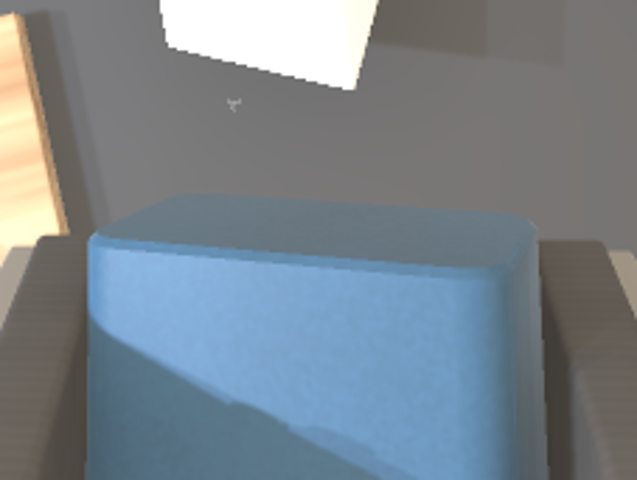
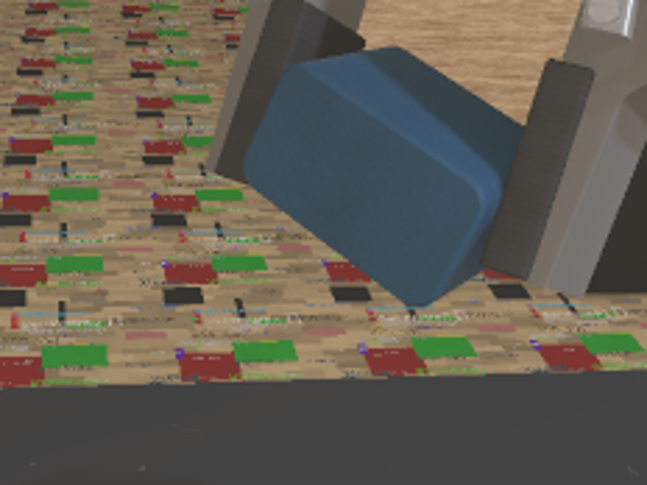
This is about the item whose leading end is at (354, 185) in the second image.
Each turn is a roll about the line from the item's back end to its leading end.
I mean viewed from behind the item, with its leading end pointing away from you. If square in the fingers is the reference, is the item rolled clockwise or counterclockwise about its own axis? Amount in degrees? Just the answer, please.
Counterclockwise, 18.1°
